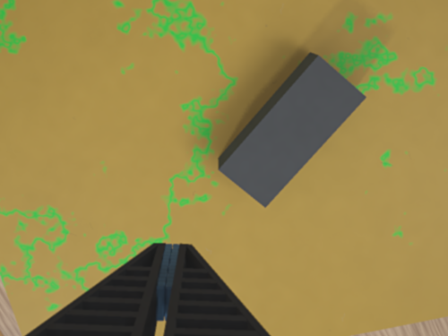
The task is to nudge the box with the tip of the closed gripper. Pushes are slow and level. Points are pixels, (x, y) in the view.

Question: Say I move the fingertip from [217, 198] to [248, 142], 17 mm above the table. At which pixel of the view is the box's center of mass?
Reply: [287, 129]

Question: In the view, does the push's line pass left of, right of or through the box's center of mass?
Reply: Left of it

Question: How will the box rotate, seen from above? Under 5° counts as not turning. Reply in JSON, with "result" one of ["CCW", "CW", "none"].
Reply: {"result": "CW"}
